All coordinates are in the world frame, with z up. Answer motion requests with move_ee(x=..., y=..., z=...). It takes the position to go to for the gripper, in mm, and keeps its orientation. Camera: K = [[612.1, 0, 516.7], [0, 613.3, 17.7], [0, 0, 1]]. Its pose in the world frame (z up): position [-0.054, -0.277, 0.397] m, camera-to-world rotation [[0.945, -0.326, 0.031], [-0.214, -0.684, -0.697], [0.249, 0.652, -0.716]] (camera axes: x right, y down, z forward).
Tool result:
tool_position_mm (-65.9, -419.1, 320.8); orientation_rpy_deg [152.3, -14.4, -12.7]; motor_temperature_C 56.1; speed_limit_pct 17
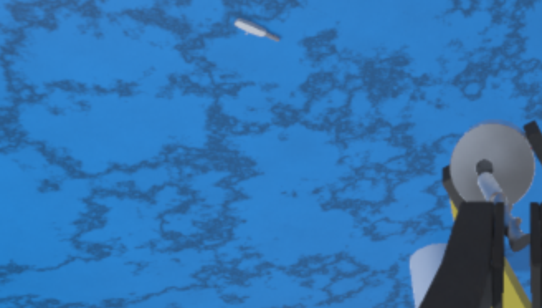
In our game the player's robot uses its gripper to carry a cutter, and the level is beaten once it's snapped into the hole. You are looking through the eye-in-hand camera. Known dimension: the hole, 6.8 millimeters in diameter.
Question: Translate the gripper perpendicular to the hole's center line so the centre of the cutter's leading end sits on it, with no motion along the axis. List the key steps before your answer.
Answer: Now at (-65.9, -419.1, 320.8)
Move by (-1.0, 0.9, -1.1)
x: -65.9 - 1.0 = -66.9
y: -419.1 + 0.9 = -418.2
z: 320.8 - 1.1 = 319.7
Answer: move_ee(x=-66.9, y=-418.2, z=319.7)
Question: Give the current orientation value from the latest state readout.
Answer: [152.3, -14.4, -12.7]
